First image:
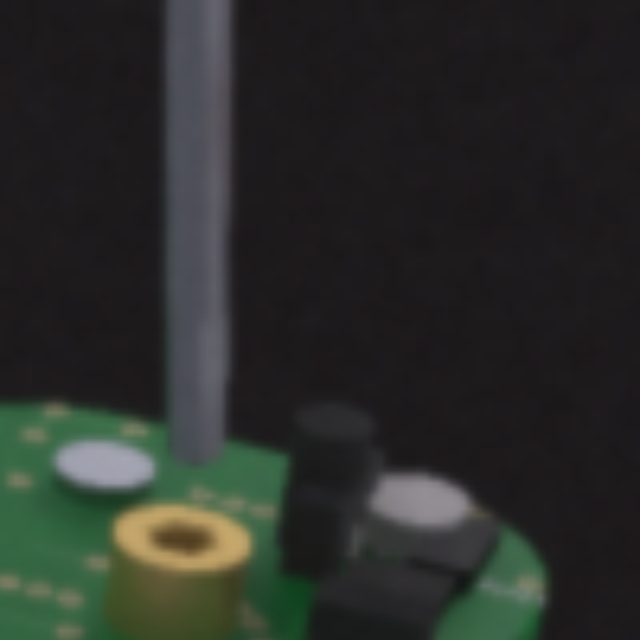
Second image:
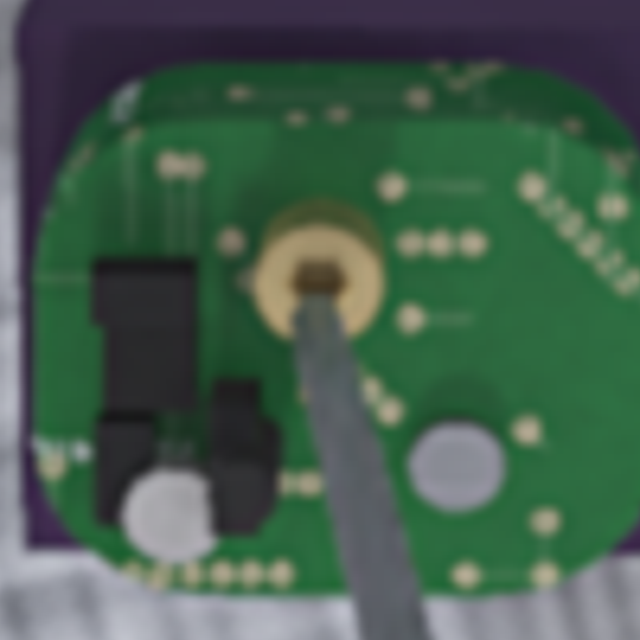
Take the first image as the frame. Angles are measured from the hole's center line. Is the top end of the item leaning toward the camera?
Yes
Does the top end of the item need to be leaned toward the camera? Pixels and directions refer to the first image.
No
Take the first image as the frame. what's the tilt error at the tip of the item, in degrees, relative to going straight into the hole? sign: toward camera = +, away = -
-4°
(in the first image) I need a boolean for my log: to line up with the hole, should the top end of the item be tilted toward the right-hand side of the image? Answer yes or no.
yes
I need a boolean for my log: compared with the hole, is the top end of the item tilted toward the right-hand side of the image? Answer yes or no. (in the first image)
no
